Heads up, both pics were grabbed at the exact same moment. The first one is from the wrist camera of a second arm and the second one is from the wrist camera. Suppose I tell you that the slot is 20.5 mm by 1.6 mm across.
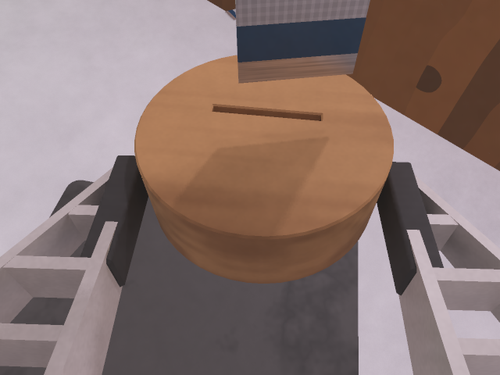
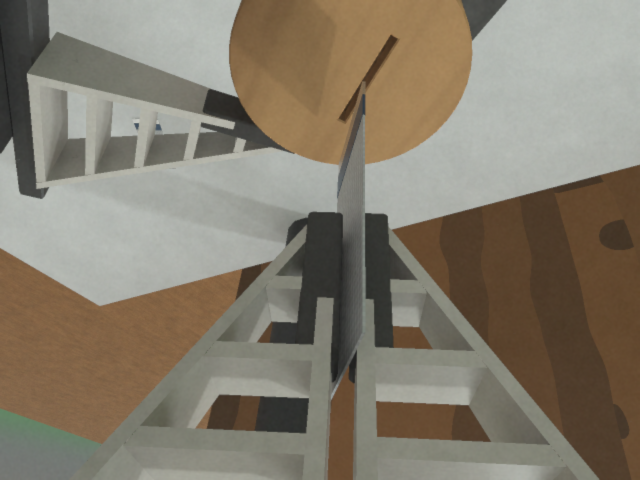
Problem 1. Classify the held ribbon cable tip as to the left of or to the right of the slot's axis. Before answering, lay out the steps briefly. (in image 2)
Leading end at (351, 126), slot at (366, 82)
Gap along the axis ≈ 8.7 mm
Pushed straight in, it lands at (351, 100)
Its miss has a component of 14.6 px to the left
Scale that way ≈ 5.05 px/mm
Offset = 14.6 / 5.05 = 2.9 mm
Final answer: Left
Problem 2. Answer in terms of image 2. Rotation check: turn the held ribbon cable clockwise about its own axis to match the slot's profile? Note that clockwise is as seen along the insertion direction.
Yes
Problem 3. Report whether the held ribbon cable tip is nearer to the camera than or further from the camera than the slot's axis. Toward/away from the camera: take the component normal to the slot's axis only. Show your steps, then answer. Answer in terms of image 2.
Image 2: leading end at (351, 126), slot at (366, 82)
Image 1: leading end at (296, 77), slot at (266, 112)
Let g be the gap along the axis, d the offset away from image 2's camera, and s the offset to the right in image 2
s ≈ -2.9 mm
In image 2 it looks 7.9 mm out along the axis: 0.51 g + 0.86 d + 0.02 s = 7.9
In image 1 it looks 5.8 mm out along the axis: 0.75 g + 0.27 d + 0.61 s = 5.8
Solving: g = 8.6 mm, d = 4.2 mm
Final answer: Further
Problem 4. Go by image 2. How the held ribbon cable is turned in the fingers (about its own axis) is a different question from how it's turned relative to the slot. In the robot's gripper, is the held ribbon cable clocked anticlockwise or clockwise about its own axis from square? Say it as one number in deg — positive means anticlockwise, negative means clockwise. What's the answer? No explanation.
-12
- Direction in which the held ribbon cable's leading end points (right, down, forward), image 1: [0.00, 0.61, 0.79]
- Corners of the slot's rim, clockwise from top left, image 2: (390, 35), (398, 39), (344, 122), (338, 119)
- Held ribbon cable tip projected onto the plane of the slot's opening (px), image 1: (292, 116)
